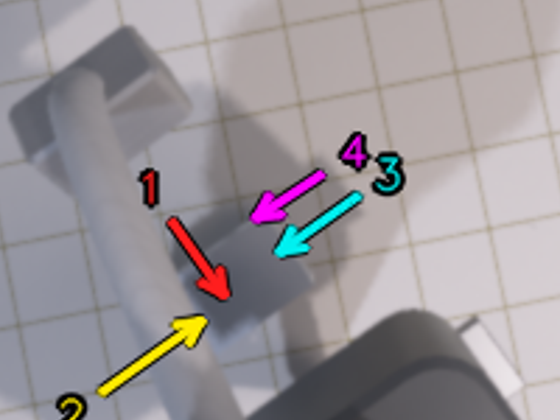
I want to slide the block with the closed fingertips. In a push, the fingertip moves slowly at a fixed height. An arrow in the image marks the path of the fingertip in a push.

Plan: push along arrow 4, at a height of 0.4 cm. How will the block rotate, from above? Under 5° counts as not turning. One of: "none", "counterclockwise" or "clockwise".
counterclockwise
